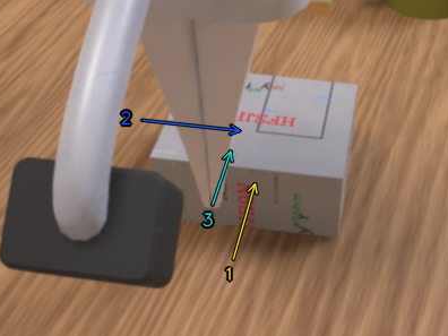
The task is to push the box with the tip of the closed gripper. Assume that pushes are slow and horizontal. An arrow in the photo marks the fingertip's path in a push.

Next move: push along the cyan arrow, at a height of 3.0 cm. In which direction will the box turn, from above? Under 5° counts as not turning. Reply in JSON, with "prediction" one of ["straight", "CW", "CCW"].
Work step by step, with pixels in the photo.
The push goes from [212, 204] to [230, 151].
In the photo, it goes mostly up.
The center of mass is at [261, 148]. Projected to the push's height, it's at [260, 135].
The push's line passes left of the center of mass.
Pushing up, left of the center of mass, turns it clockwise.
Answer: {"prediction": "CW"}
